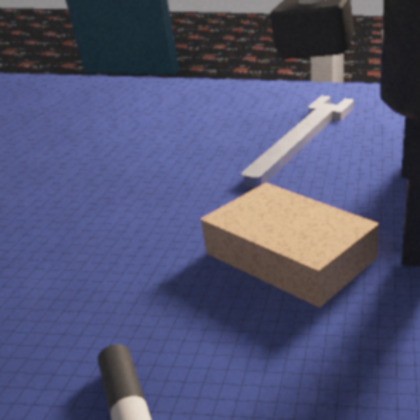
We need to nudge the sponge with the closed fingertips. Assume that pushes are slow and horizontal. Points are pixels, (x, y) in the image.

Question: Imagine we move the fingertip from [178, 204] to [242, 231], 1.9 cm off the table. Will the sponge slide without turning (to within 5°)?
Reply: No
